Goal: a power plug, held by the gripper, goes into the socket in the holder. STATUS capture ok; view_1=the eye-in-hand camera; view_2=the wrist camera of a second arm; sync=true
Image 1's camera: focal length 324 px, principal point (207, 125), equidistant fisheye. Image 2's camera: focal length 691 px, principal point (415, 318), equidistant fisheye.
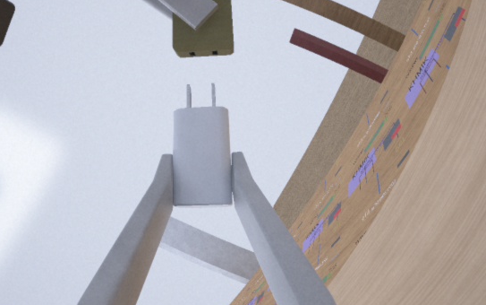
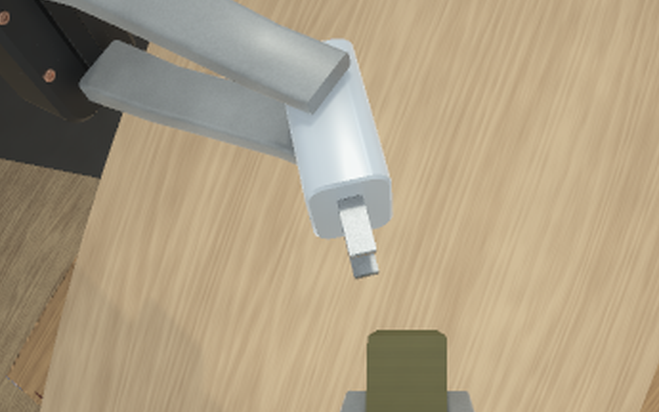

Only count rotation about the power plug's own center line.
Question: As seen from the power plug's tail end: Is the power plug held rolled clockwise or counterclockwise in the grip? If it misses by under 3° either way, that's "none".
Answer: Counterclockwise
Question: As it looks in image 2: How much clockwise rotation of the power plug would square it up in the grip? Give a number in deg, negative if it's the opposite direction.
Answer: -5.0
